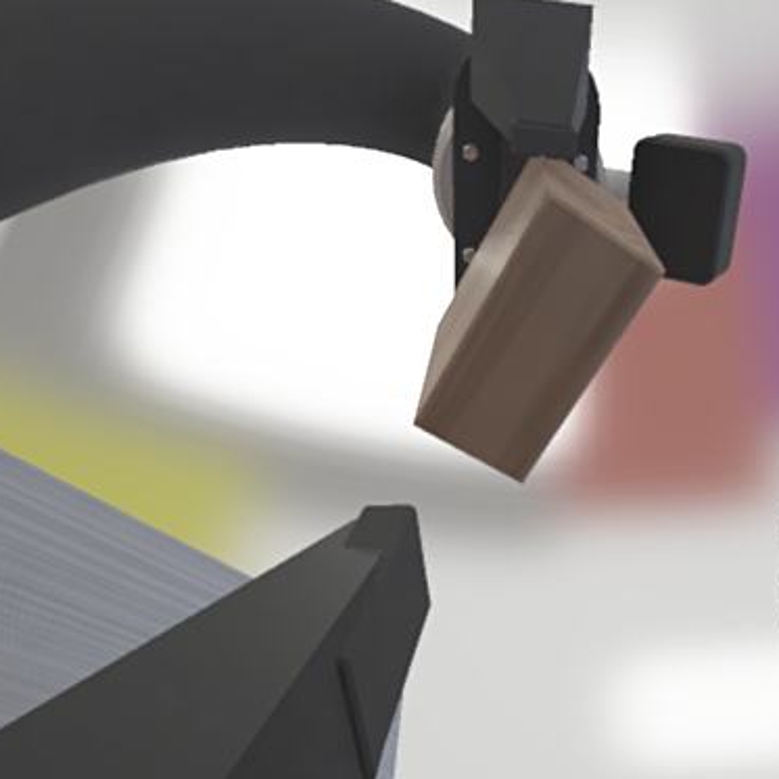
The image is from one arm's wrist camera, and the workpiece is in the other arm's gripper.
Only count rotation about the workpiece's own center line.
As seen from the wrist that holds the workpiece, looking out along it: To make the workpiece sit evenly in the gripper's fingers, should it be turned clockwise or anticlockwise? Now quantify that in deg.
Clockwise, 28°
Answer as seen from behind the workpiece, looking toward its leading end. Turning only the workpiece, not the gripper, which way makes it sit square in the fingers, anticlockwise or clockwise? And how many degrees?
Clockwise, 28°
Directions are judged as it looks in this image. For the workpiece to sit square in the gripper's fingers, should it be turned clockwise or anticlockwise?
Anticlockwise
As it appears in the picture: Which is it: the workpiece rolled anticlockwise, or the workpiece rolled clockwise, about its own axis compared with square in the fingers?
Clockwise
